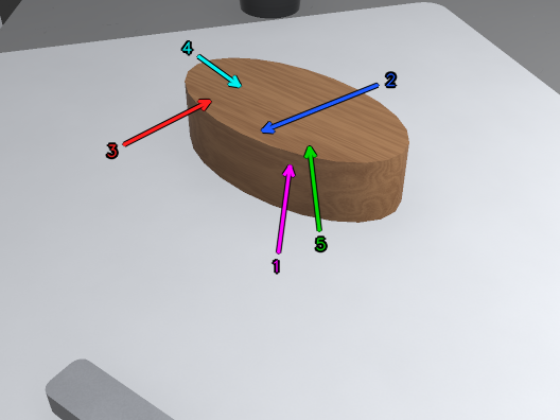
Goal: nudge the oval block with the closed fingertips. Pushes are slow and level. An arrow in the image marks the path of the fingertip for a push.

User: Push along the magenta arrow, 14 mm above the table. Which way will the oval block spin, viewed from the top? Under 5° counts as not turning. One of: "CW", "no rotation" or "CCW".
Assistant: no rotation
